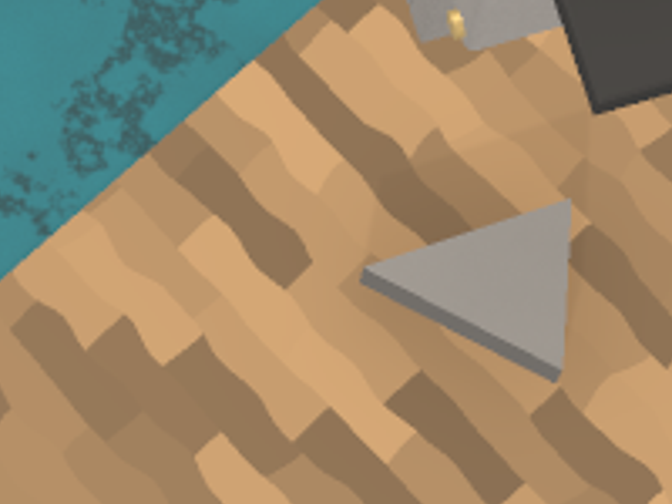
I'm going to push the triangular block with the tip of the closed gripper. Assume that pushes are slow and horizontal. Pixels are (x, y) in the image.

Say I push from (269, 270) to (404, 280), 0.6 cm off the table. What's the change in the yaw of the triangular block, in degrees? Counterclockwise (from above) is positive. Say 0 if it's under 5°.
0
